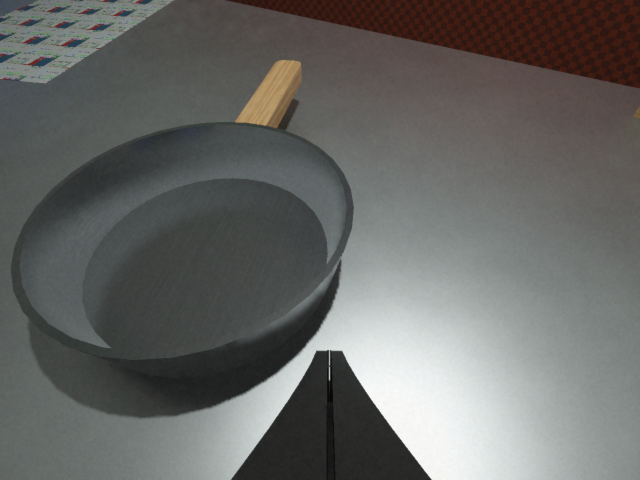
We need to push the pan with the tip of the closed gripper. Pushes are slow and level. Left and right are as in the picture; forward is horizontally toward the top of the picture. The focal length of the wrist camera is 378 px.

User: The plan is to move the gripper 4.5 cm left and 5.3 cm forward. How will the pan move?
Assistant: It slides along with almost no turn.

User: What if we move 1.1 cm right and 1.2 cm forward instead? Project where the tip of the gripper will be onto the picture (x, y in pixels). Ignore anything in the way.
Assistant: [353, 339]
